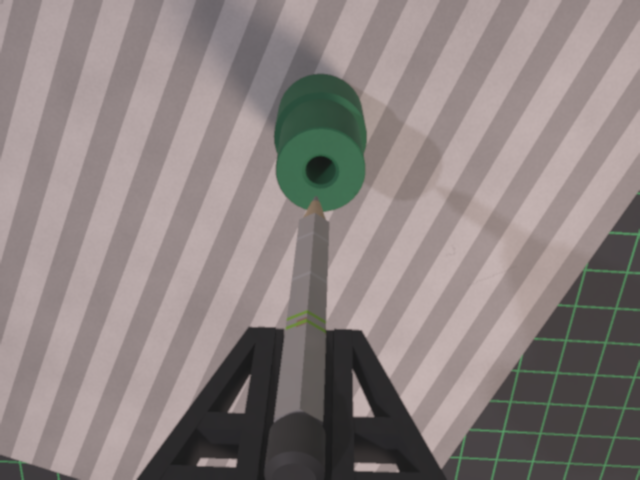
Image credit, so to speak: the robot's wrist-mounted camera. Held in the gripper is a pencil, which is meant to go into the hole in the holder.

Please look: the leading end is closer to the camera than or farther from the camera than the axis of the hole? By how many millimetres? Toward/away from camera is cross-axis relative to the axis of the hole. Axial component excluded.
0.0 mm
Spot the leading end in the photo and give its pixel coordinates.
(316, 197)
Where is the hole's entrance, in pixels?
(320, 171)
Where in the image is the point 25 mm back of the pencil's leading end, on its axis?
(312, 246)
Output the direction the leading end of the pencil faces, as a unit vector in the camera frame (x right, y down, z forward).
[0.03, -0.45, 0.89]
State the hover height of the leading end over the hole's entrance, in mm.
17.4
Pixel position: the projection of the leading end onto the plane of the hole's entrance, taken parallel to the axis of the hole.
(316, 171)
